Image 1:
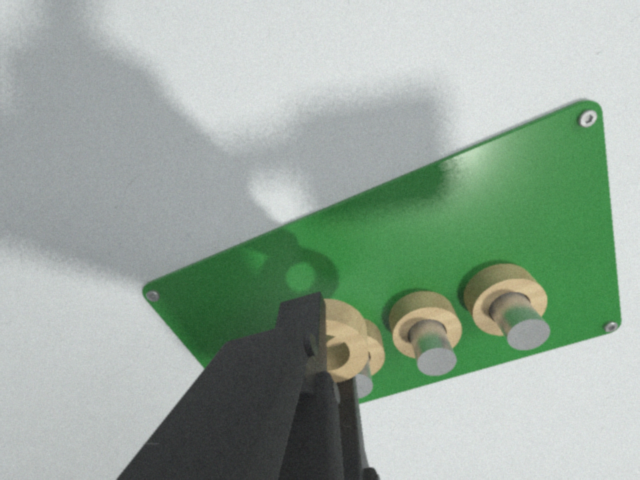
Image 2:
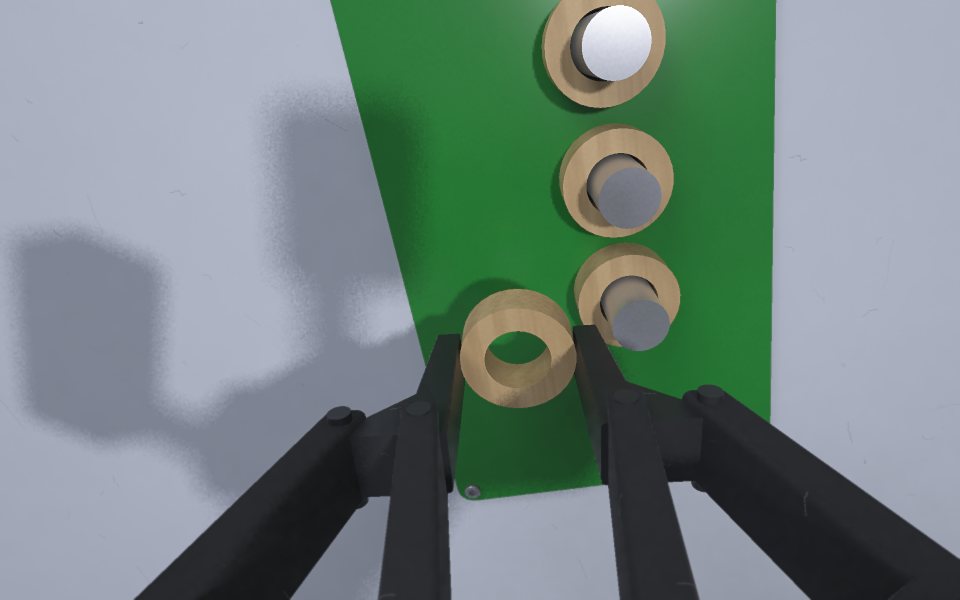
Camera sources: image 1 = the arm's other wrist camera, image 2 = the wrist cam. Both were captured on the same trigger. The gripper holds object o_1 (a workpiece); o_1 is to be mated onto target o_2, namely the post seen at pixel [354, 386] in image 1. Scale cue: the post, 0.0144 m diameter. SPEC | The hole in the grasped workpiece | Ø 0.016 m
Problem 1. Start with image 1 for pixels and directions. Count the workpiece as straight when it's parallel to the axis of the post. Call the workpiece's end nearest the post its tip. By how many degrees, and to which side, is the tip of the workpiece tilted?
2° to the right
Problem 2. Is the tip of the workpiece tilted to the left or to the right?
The tip is tilted to the right.
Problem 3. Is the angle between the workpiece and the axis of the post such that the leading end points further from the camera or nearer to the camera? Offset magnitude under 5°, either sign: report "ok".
ok
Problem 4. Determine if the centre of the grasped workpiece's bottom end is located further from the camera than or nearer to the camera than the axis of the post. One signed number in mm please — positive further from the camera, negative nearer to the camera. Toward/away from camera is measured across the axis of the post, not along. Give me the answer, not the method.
-30.0
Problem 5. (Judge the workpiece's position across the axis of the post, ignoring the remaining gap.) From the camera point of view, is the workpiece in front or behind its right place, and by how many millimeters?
In front, 30.0 mm
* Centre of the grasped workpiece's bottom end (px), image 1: (327, 330)
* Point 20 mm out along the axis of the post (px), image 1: (358, 435)
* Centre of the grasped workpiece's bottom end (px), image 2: (517, 337)
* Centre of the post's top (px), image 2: (641, 326)
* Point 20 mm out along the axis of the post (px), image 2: (661, 366)
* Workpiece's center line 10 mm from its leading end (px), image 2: (517, 358)
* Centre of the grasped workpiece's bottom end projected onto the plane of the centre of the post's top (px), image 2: (517, 336)
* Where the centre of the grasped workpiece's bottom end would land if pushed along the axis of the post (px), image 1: (327, 328)
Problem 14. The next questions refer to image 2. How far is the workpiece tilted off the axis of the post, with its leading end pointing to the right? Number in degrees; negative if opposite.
1
